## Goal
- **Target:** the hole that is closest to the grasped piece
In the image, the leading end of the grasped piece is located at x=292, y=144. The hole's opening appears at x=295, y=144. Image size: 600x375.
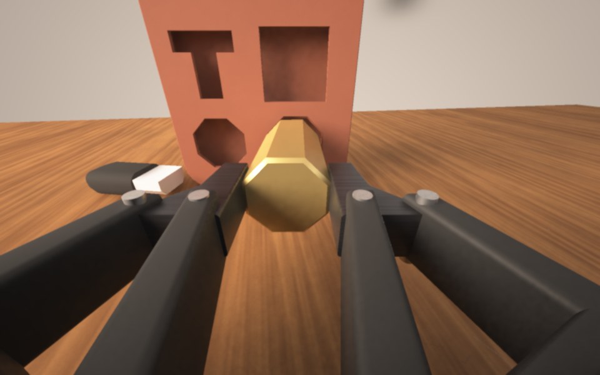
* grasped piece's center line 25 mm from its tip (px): x=290, y=161
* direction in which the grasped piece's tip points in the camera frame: [-0.01, -0.47, 0.88]
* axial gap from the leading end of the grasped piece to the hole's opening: 5 mm
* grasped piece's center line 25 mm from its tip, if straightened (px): x=290, y=161
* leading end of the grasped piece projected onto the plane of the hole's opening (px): x=292, y=142
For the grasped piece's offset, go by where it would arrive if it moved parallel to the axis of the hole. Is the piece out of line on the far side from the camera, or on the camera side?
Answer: On the camera side, 1 mm.
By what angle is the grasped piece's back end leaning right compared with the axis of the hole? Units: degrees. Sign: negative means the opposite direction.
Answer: 0
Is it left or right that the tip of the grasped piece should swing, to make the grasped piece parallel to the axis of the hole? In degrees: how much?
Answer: 0°
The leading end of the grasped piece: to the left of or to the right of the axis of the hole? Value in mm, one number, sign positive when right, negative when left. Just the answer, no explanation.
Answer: -2
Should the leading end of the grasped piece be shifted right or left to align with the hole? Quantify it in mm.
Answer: 2 mm right
